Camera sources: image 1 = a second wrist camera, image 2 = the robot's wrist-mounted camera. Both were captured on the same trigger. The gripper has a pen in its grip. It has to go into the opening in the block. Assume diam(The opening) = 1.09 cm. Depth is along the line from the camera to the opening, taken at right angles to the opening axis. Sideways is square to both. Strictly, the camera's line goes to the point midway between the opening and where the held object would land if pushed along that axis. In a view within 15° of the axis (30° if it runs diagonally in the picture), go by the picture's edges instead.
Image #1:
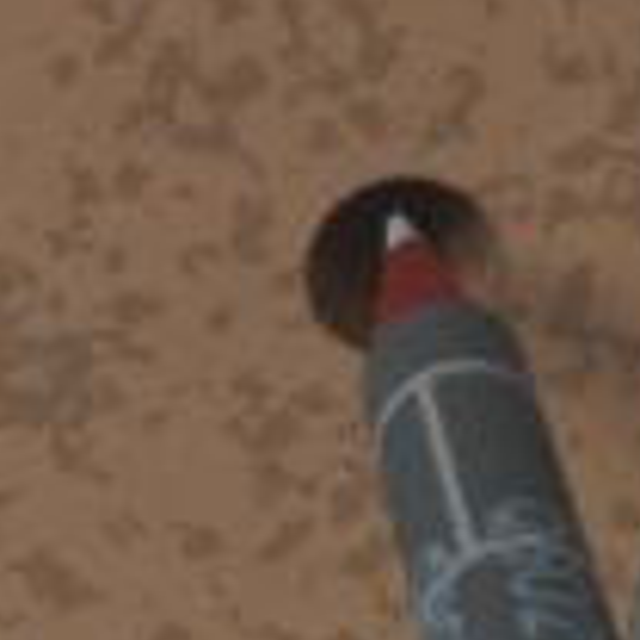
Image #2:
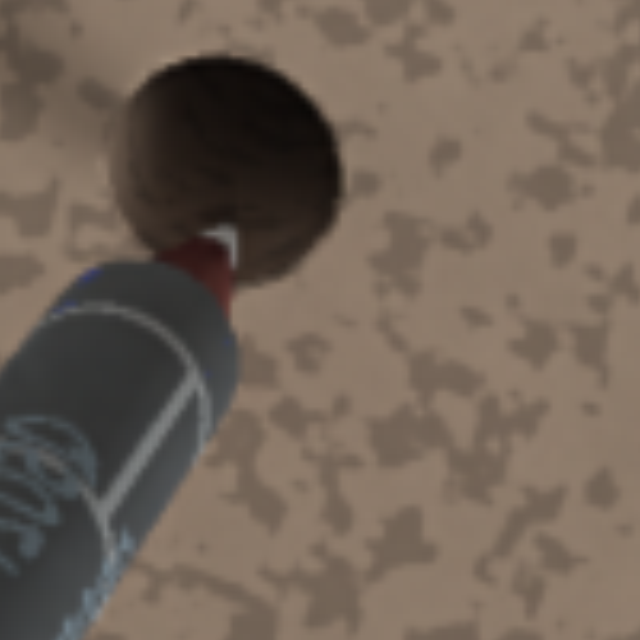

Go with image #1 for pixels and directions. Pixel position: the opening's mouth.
[405, 270]
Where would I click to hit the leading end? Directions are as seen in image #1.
[397, 222]
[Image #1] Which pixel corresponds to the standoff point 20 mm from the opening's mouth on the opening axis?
[446, 421]
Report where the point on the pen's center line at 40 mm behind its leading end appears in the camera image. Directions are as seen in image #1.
[502, 577]
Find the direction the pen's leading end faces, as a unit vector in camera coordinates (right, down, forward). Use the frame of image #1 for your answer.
[-0.28, -0.32, 0.91]
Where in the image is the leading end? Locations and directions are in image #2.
[227, 234]
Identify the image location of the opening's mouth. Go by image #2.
[222, 170]
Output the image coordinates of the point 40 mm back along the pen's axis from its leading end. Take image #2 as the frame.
[27, 516]
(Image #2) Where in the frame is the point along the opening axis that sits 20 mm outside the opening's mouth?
[136, 316]
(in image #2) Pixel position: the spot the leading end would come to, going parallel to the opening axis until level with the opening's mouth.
[228, 233]
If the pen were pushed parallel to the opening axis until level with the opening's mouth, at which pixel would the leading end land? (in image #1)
[397, 221]
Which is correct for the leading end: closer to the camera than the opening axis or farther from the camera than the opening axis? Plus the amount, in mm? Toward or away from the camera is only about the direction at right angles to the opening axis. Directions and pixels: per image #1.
closer, 3.0 mm
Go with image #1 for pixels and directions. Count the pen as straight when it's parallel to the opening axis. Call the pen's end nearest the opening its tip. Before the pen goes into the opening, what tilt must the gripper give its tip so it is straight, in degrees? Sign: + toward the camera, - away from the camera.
-3°
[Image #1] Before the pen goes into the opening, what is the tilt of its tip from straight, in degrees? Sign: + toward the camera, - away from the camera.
+3°
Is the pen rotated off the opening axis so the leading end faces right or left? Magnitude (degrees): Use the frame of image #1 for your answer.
0 degrees
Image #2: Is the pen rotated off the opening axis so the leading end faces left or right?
right
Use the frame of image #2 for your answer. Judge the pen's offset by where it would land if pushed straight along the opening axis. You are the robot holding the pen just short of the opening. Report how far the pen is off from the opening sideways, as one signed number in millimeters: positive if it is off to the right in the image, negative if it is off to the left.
+1.7 mm
